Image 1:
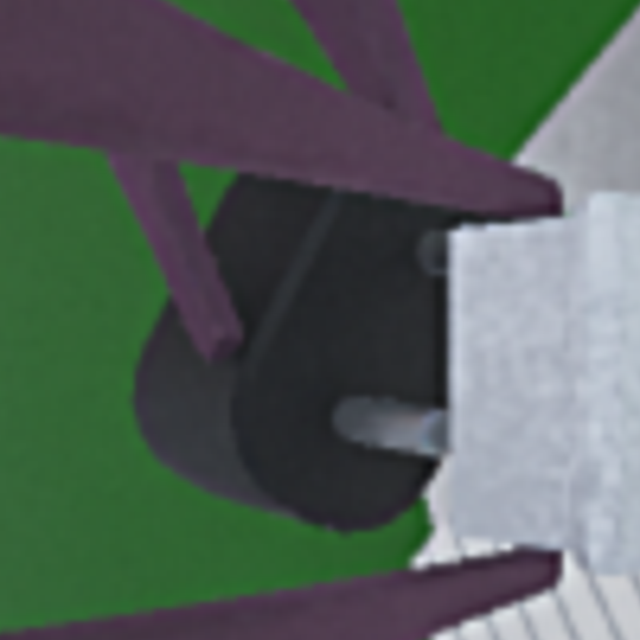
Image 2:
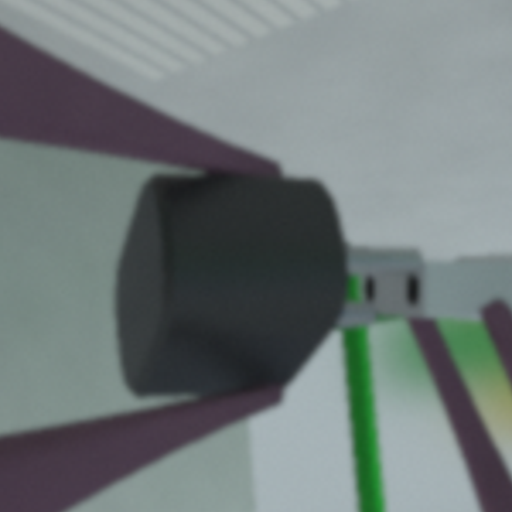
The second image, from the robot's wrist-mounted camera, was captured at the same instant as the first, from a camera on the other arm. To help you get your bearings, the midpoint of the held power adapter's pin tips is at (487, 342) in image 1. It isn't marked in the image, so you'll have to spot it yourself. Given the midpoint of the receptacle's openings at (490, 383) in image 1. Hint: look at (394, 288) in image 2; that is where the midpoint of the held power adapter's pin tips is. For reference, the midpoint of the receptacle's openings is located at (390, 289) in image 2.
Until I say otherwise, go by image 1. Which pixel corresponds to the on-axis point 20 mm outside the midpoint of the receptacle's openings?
(378, 383)
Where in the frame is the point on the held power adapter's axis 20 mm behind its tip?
(375, 332)
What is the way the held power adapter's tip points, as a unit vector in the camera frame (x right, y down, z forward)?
[0.67, 0.07, -0.74]
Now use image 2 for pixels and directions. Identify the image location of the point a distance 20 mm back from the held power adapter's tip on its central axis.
(282, 289)
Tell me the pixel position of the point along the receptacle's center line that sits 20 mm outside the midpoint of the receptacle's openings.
(278, 290)
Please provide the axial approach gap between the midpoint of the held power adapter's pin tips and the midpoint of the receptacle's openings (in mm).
1
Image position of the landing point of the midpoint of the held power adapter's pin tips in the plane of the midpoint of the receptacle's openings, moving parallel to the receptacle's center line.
(398, 288)
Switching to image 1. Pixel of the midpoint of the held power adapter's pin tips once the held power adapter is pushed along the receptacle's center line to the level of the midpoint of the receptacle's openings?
(492, 342)
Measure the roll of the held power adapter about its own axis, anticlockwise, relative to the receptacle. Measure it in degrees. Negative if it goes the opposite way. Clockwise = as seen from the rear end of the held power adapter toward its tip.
28
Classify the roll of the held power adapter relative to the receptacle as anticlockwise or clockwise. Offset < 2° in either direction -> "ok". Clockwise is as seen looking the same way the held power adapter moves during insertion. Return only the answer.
anticlockwise
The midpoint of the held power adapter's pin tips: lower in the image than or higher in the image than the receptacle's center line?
higher
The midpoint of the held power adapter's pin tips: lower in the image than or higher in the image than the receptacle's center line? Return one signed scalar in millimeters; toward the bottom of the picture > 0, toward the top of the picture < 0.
-4
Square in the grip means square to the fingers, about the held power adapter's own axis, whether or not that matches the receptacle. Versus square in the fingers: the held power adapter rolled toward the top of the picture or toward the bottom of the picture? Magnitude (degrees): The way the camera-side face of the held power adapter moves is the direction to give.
28° up
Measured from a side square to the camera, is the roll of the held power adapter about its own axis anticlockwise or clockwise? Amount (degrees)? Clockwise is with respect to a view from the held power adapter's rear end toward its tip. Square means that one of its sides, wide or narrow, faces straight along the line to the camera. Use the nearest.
25° anticlockwise
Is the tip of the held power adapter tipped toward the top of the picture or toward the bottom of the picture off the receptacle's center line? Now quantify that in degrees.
4° down
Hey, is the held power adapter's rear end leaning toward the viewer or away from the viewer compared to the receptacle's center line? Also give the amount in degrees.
0°
